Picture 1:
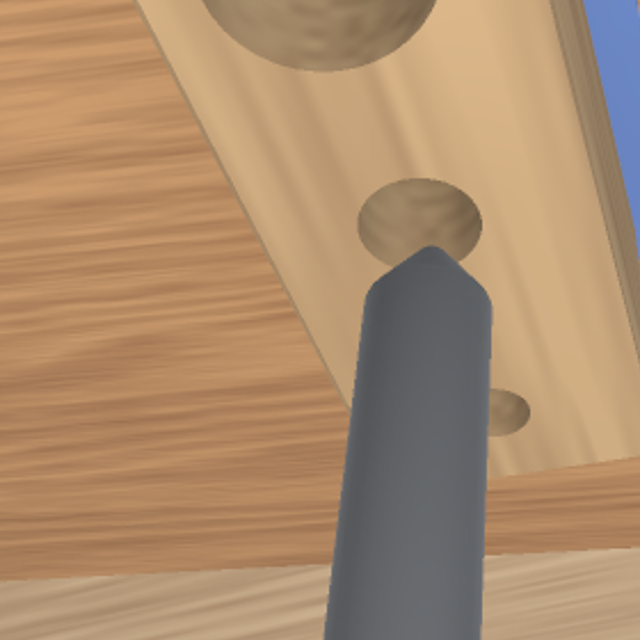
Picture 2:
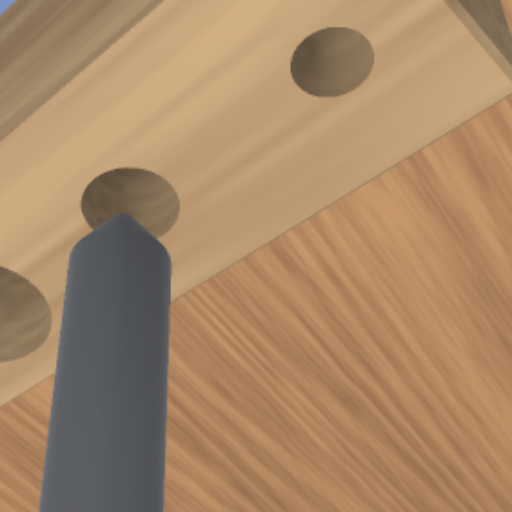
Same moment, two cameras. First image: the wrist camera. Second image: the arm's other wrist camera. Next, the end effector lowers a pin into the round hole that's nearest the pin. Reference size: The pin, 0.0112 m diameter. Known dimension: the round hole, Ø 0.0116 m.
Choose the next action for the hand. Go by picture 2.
Shift the pin 0.0006 m right and 0.0011 m away from the camera. Then push it straight in.
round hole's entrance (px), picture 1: (419, 226)
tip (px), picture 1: (432, 257)
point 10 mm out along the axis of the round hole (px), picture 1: (416, 304)
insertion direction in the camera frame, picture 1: [0.07, -0.78, 0.63]
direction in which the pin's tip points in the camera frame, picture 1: [0.10, -0.77, 0.63]
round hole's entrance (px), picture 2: (130, 206)
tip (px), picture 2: (123, 222)
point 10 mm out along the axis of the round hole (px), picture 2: (124, 266)
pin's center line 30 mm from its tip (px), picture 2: (106, 440)
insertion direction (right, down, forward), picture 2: [0.12, -0.75, 0.65]
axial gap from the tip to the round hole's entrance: 0.0041 m
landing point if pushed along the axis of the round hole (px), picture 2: (125, 199)
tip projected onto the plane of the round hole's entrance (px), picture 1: (432, 227)

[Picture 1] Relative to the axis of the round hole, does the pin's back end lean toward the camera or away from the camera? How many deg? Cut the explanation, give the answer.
0°

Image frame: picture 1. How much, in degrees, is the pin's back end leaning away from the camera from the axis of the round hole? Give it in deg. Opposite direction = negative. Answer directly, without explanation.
0
